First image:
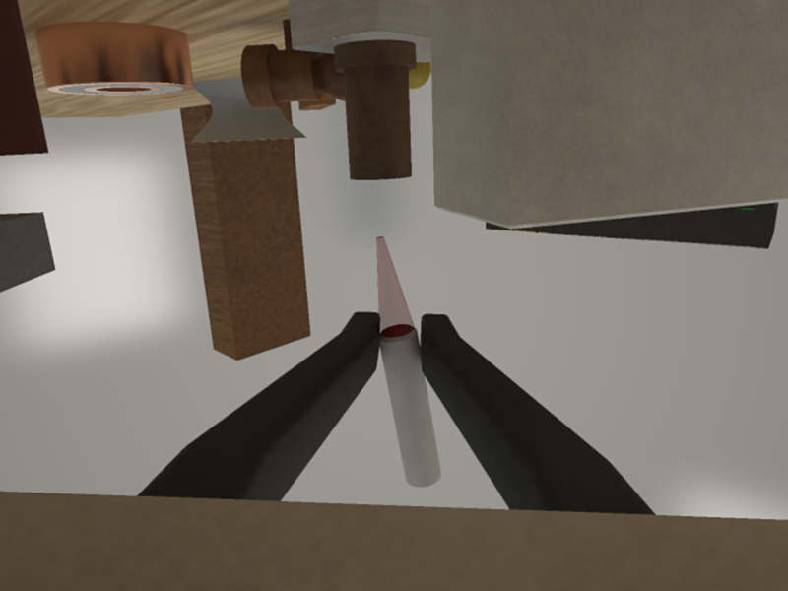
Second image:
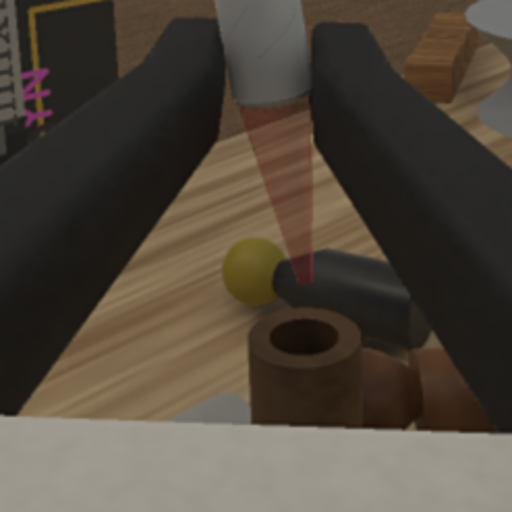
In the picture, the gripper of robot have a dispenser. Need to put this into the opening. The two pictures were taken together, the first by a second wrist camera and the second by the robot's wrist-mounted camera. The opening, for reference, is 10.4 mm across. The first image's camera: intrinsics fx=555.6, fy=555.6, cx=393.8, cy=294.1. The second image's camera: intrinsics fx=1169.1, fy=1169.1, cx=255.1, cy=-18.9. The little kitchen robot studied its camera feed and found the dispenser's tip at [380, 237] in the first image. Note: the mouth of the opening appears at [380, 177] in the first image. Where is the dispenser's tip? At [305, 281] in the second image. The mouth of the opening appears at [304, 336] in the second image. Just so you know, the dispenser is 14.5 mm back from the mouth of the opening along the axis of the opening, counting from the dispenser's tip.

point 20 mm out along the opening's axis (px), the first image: [384, 249]
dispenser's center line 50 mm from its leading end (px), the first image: [410, 405]
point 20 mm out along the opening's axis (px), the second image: [299, 211]
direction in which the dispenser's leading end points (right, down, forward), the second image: [0.17, 0.97, 0.18]
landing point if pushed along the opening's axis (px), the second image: [308, 377]
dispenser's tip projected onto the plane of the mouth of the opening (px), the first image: [377, 180]
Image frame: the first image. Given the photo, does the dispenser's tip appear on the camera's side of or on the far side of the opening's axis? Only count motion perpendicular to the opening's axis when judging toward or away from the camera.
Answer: camera's side
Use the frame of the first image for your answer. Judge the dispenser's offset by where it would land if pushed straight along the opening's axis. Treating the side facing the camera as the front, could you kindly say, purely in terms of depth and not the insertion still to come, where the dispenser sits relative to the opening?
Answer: In front of it
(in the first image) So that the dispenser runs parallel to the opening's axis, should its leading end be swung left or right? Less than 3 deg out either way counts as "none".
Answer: right
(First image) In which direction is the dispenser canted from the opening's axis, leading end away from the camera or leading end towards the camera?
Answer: towards
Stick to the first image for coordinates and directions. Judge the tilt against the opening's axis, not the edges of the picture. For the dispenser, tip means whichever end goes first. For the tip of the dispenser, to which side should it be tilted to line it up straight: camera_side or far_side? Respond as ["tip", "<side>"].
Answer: ["tip", "far_side"]
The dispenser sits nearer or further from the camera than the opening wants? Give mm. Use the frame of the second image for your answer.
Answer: Nearer, 10.7 mm.
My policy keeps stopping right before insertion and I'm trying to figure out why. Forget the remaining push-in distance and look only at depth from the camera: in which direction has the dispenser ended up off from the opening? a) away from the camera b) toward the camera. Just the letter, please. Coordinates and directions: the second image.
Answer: b
